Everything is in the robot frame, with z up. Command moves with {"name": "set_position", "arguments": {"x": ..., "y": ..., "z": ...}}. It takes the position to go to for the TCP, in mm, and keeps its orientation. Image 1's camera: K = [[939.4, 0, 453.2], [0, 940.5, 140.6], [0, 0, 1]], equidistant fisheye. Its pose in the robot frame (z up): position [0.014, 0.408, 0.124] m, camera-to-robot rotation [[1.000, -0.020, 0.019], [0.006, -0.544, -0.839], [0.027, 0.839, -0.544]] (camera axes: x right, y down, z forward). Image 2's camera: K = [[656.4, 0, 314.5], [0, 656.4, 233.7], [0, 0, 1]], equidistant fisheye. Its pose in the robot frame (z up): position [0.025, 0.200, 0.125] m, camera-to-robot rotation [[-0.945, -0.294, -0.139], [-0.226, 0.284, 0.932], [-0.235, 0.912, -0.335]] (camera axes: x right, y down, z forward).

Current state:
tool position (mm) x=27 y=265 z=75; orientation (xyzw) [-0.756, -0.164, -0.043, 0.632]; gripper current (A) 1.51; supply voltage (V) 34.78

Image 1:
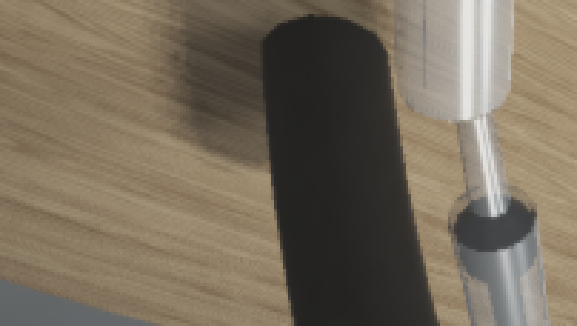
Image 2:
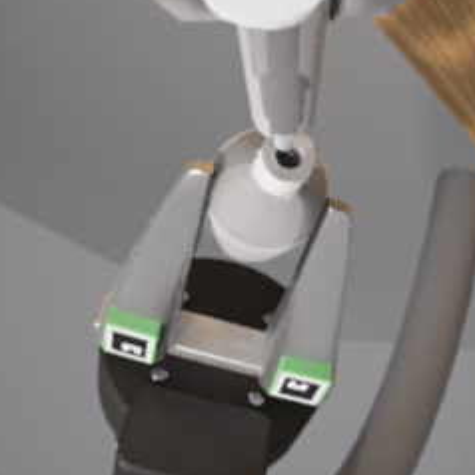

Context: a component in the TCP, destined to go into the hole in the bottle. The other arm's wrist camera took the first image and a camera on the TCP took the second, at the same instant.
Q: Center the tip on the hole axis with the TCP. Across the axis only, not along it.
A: {"name": "set_position", "arguments": {"x": 25, "y": 265, "z": 76}}
